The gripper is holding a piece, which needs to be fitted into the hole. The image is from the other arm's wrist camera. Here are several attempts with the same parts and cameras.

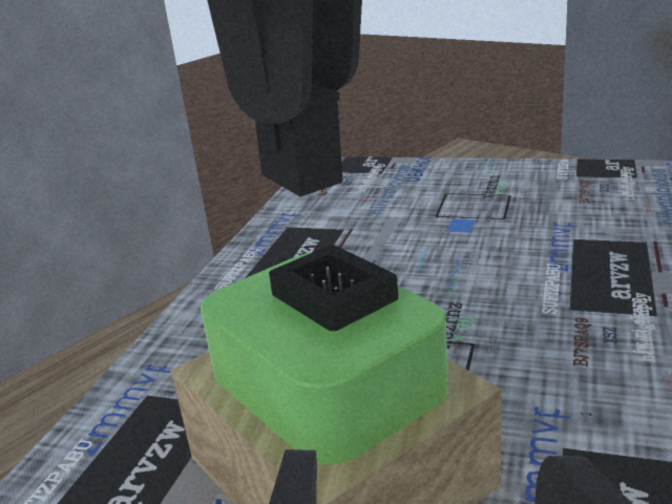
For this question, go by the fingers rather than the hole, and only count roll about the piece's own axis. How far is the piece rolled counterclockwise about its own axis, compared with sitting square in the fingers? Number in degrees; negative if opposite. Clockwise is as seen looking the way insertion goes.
-26
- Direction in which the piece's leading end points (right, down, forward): [0.07, 0.87, 0.48]

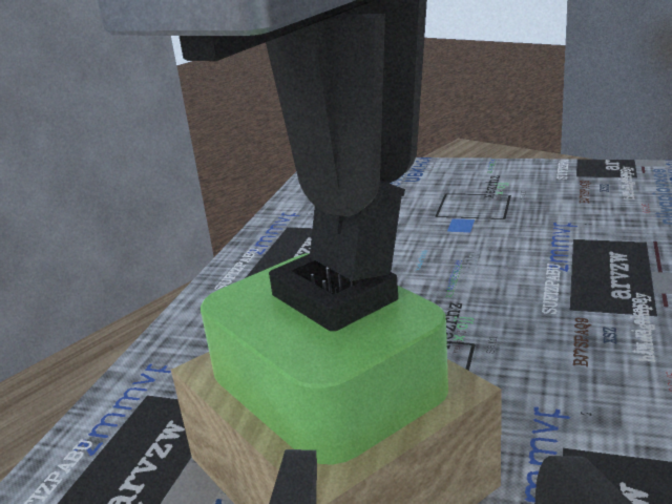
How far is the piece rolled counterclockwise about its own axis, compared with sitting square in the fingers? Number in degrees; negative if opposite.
-24
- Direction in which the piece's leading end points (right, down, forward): [-0.11, 0.94, 0.32]

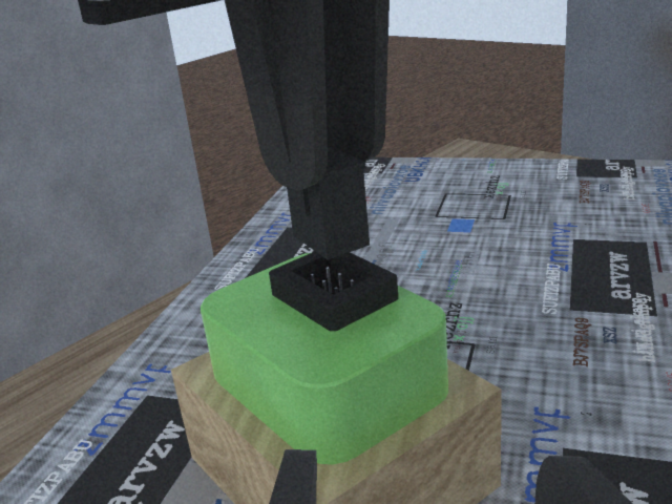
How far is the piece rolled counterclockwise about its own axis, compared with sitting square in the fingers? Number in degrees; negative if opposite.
-14
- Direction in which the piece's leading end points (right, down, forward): [0.09, 0.89, 0.44]

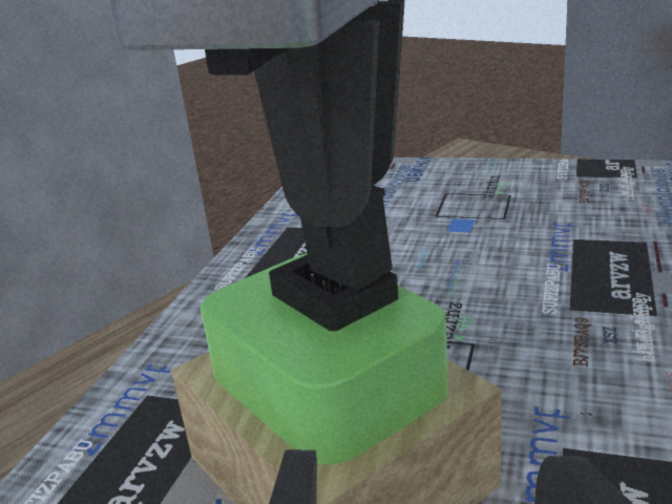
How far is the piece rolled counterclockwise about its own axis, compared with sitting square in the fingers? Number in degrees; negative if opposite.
-32
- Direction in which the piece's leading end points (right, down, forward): [0.15, 0.88, 0.45]

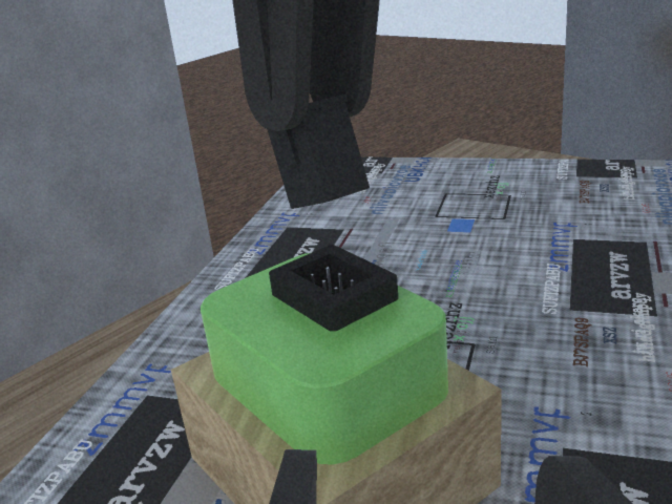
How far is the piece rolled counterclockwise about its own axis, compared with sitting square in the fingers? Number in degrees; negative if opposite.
-7
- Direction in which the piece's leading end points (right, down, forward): [0.28, 0.95, 0.12]

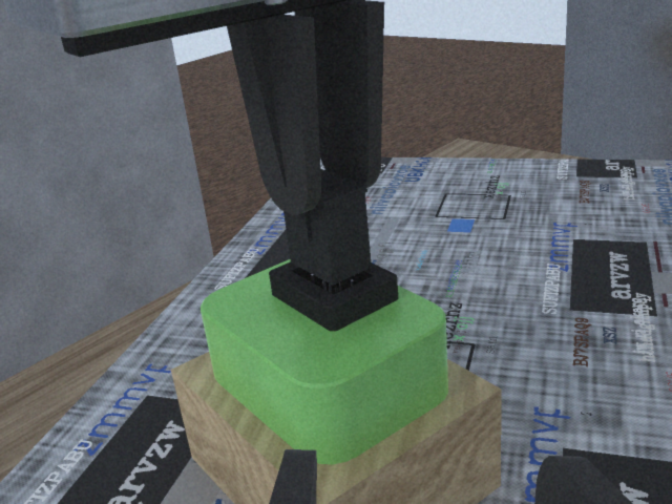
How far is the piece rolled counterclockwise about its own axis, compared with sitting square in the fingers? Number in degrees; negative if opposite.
0
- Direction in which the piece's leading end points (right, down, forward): [0.10, 0.89, 0.44]

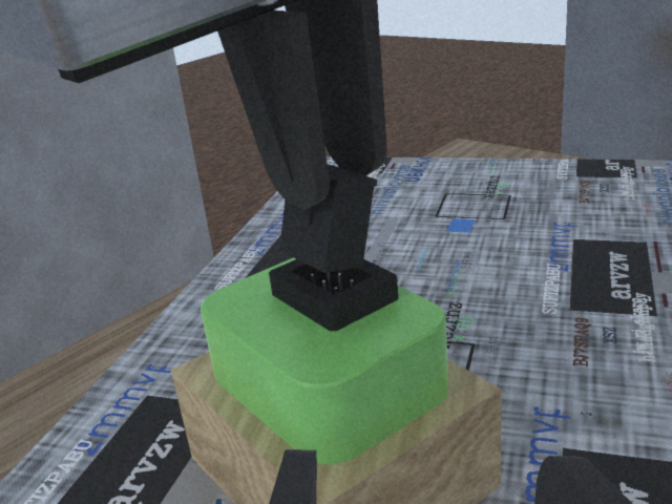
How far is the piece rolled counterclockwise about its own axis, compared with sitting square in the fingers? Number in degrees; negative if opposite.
0
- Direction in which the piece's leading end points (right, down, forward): [-0.12, 0.95, 0.28]

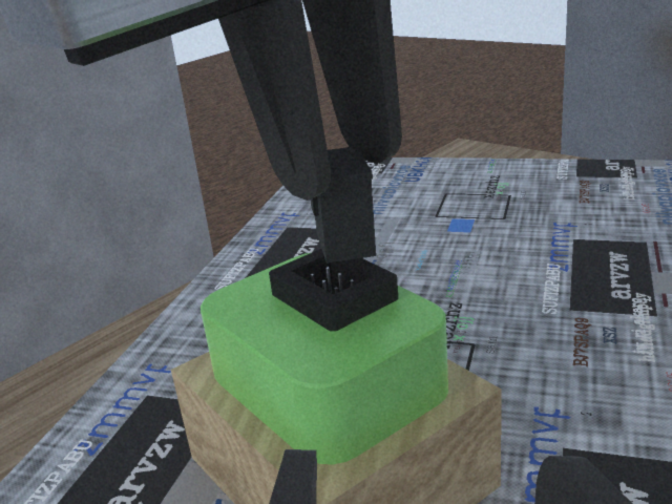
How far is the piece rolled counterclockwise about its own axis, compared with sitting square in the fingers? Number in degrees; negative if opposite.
-29
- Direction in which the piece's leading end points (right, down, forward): [0.08, 0.89, 0.46]
